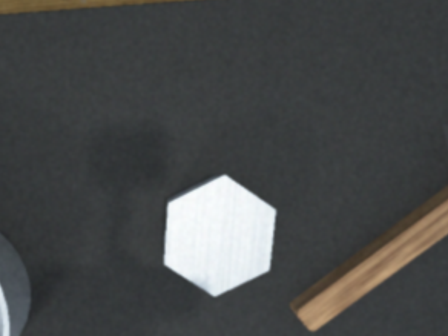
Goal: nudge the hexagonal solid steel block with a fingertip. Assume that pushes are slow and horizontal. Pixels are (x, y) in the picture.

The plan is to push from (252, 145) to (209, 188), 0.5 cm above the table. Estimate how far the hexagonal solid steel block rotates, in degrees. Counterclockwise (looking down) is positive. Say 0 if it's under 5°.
25
